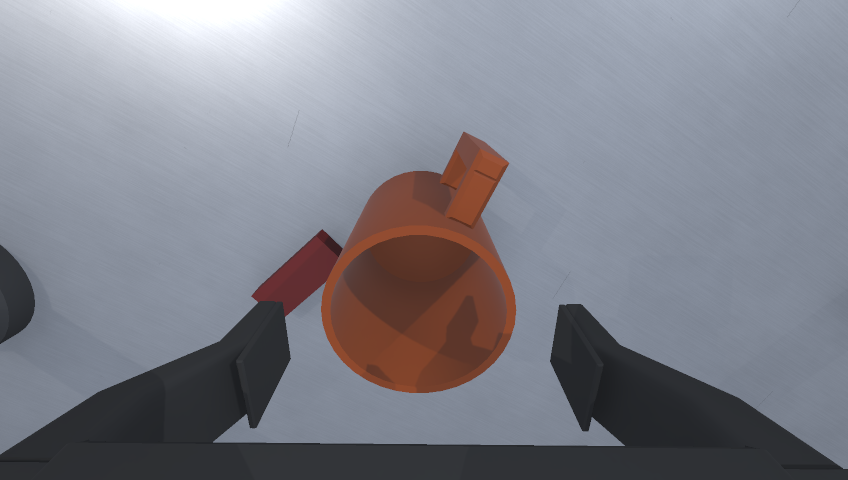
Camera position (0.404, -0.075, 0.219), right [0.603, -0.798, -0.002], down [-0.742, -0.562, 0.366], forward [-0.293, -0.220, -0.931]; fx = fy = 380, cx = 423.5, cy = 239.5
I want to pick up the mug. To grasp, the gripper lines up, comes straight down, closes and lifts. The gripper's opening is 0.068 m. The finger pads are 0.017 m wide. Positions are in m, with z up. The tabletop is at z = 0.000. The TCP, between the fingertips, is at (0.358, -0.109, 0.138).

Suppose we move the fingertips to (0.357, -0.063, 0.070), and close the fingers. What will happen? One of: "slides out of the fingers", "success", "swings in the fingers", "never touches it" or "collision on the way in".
never touches it
